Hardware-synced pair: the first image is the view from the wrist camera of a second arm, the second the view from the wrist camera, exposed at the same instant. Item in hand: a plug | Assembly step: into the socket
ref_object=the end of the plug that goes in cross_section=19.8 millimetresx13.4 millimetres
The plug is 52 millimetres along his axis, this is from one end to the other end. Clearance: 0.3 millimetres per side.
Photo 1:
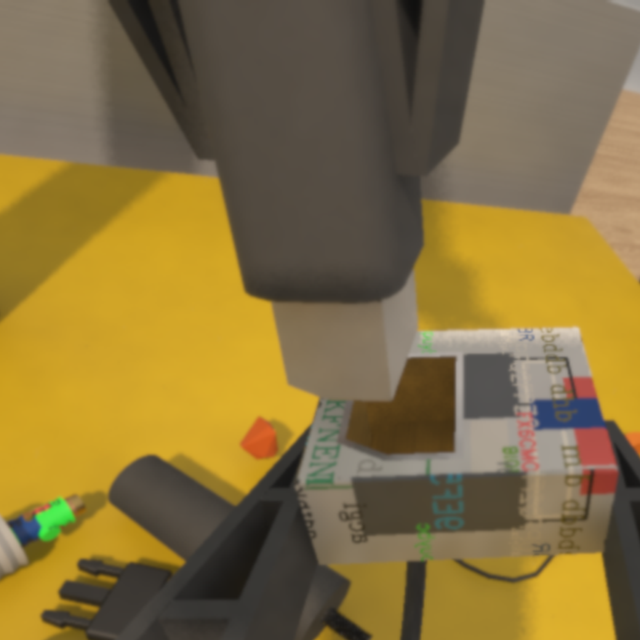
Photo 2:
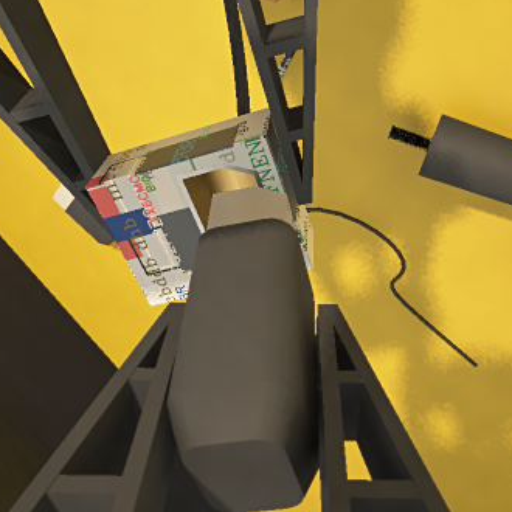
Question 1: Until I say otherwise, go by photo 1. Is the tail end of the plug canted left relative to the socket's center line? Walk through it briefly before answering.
Tip at (356, 360)
30 mm back along its center line: (323, 112)
If it were straight, that would be at (312, 121)
The difference has a component of 10.9 px right
At about 9.96 px/mm, that's 10.9 / 9.96 = 1.1 mm
Its tail end leans asin(1.1 / 30) = 2° that way, so its tip points left
Answer: no
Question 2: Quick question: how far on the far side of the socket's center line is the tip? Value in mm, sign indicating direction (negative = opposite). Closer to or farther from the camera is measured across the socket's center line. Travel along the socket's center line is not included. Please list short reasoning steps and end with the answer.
Photo 1: tip at (356, 360), socket at (404, 401)
Photo 2: tip at (260, 228), socket at (233, 214)
Let g be the gap along the axis, d the offset away from photo 1's camera, and s the offset to the right in photo 1
s ≈ -5.5 mm
In photo 1 it looks 6.1 mm out along the axis: 0.77 g + 0.64 d + 0.03 s = 6.1
In photo 2 it looks 5.9 mm across the axis (right is positive): 0.69 d - 0.73 s = 5.9
Solving: g = 5.9 mm, d = 2.7 mm
Answer: +2.7
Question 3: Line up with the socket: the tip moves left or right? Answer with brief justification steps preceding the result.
Tip at (356, 360), socket at (404, 401)
Gap along the axis ≈ 5.8 mm
Pushed straight in, it lands at (362, 395)
Its miss has a component of 40.8 px left
Scale that way ≈ 7.44 px/mm
Offset = 40.8 / 7.44 = 5.5 mm
Answer: right
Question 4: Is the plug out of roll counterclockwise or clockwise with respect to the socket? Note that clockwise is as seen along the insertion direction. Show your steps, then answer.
Across its tip, its midline runs from (305, 359) to (406, 362)
Matched to the socket, that would run from (304, 361) to (407, 359)
So it's rolled about 5° clockwise
Answer: clockwise
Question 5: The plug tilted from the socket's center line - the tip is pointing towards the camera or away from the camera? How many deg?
towards, 8°
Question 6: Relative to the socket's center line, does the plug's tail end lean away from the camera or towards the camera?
away
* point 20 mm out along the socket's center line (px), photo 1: (387, 269)
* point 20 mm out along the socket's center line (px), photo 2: (220, 269)
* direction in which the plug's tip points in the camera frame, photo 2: [0.01, -0.66, 0.75]
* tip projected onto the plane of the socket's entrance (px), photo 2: (263, 213)
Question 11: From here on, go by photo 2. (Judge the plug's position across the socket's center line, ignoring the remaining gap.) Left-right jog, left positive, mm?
6.0 mm
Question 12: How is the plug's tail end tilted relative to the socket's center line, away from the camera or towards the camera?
away
